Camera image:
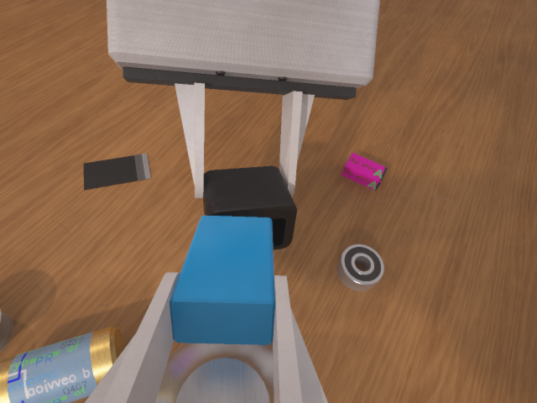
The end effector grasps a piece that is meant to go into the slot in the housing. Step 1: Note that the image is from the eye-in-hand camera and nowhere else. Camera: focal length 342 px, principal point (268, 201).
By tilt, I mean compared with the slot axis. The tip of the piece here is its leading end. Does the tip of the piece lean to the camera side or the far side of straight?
It leans to the far side, by 16.9°.

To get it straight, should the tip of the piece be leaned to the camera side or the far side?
Lean it 16.9° to the camera side.

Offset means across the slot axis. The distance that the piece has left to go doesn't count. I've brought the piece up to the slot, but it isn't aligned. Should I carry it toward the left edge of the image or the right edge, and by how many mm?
The right edge, 8.0 mm

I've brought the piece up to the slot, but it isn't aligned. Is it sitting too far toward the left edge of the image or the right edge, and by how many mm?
The left edge, 8.0 mm

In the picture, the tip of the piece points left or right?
right

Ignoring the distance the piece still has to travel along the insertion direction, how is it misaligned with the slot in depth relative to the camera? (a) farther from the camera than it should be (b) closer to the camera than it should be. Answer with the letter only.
b
